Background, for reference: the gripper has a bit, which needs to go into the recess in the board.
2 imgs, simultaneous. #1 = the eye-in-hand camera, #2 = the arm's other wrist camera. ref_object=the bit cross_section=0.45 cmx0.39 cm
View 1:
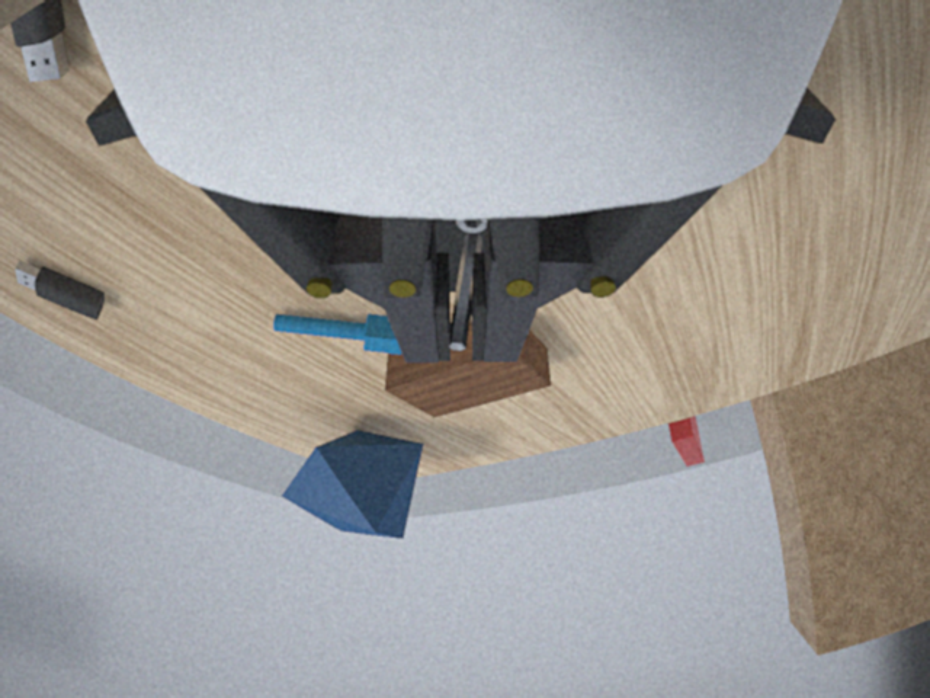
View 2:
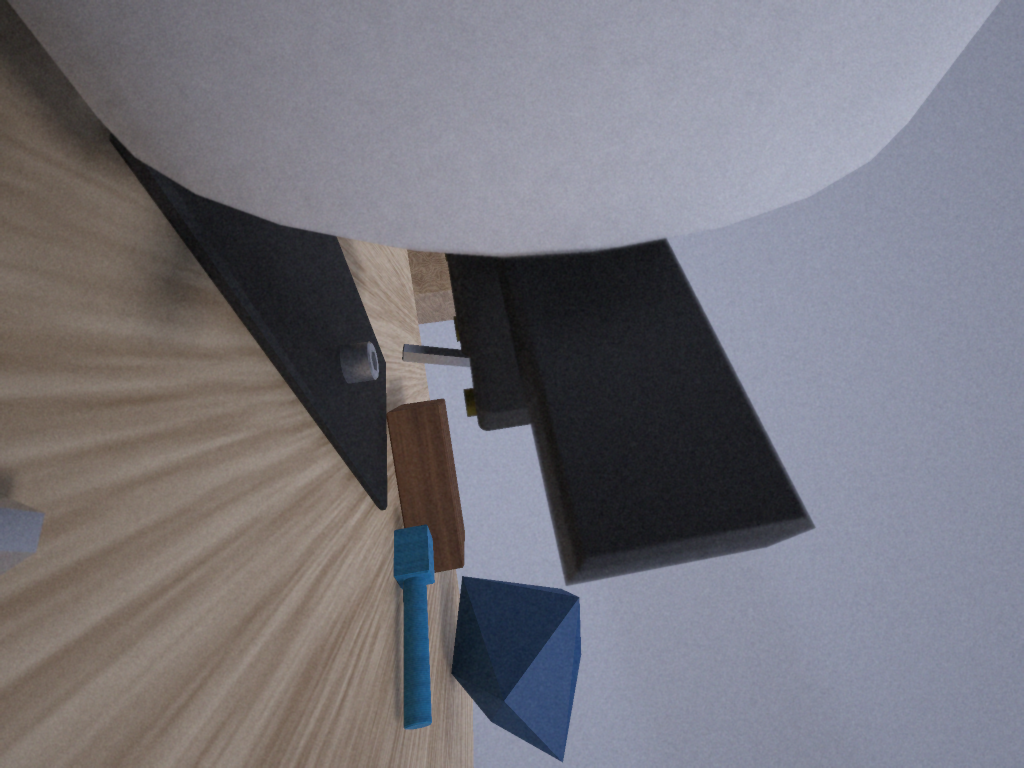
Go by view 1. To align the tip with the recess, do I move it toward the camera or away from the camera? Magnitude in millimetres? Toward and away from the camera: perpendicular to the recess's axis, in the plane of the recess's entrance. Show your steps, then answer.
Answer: View 1: tip at [474, 236], recess at [473, 221]
View 2: tip at [402, 352], recess at [374, 360]
Let g be the gap along the axis, d the offset away from view 1's camera, and s the offset to the right in view 1
s ≈ 0.2 mm
In view 1 it looks 3.8 mm out along the axis: 0.69 g + 0.73 d = 3.8
In view 2 it looks 6.6 mm out along the axis: 0.98 g + 0.16 d + 0.11 s = 6.6
Solving: g = 6.9 mm, d = -1.3 mm
Final answer: Away, 1.3 mm
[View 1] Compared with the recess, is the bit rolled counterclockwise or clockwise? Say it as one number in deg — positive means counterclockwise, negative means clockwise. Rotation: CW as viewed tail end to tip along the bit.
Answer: 5
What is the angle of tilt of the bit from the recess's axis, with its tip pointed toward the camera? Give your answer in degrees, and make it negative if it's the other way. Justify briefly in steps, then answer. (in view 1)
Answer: If it were straight, the bit would be seen about 45° from end-on
It's seen about 57° from end-on
Its tail end leans 57 - 45 = 12° away from the camera, so its tip points toward the camera
Final answer: 12
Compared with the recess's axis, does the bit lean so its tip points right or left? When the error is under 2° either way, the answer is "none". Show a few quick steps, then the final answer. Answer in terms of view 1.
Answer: Tip at [474, 236]
30 mm back along its center line: [456, 345]
If it were straight, that would be at [476, 334]
The difference has a component of 20.7 px left
At about 4.47 px/mm, that's 20.7 / 4.47 = 4.6 mm
Its tail end leans asin(4.6 / 30) = 9° that way, so its tip points right
Final answer: Right
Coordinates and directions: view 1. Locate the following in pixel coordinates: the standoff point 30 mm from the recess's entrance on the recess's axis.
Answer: [475, 312]
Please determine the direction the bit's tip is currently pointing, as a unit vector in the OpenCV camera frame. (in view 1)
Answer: [0.14, -0.93, 0.33]
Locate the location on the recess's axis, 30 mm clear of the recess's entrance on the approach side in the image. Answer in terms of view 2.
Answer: [501, 342]
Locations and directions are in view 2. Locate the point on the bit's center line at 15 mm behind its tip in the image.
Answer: [467, 358]
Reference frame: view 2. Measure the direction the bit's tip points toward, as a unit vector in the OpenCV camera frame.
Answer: [-0.98, -0.09, -0.19]
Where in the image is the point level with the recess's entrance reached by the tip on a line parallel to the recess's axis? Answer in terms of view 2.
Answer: [372, 356]
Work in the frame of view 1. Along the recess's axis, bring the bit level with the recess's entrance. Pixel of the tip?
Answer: [473, 218]
